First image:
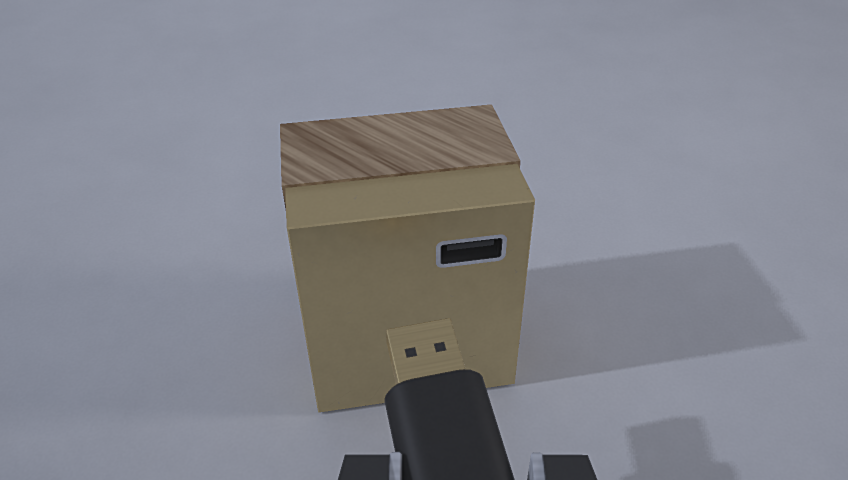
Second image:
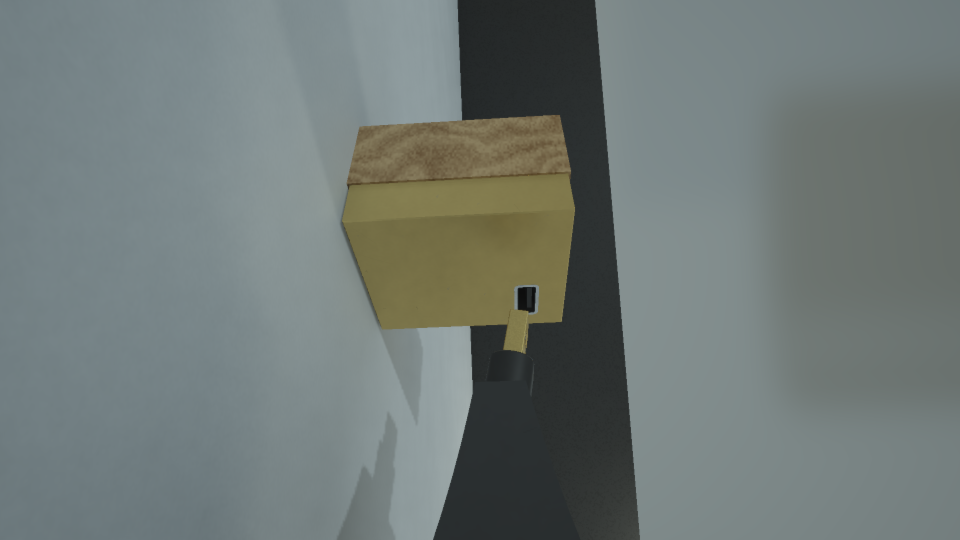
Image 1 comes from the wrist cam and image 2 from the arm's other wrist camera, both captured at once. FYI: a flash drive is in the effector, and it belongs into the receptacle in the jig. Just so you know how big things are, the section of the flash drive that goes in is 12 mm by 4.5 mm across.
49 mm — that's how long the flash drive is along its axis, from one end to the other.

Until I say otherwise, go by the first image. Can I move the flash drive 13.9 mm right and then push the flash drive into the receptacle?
No. Swing the flash drive's tail end 11.9° towards the camera, pivoting on its tip. Then make that move, and push it straight in.
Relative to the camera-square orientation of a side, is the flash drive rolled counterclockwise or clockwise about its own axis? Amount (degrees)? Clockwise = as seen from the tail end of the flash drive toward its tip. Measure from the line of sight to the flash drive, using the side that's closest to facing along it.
clockwise, 9.0°
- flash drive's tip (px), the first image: x=418, y=329
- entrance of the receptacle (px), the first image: x=471, y=251
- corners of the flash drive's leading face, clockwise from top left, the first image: x=385, y=328, x=450, y=317, x=449, y=330, x=386, y=341
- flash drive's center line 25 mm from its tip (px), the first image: x=451, y=459
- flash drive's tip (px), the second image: x=519, y=322
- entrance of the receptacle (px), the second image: x=526, y=300
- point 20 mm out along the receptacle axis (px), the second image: x=532, y=362
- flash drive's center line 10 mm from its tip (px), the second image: x=513, y=358
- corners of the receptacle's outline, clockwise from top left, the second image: x=517, y=287, x=536, y=286, x=534, y=312, x=517, y=313
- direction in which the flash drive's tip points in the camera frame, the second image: [0.18, -0.79, 0.58]
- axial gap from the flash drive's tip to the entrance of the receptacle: 16.3 mm
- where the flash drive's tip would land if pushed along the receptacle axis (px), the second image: x=515, y=271
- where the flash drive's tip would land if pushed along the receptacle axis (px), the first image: x=404, y=270
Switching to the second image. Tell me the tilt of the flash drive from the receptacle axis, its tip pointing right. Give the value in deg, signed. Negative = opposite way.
11.7
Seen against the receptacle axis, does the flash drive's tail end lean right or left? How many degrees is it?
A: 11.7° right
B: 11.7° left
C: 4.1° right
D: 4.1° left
B
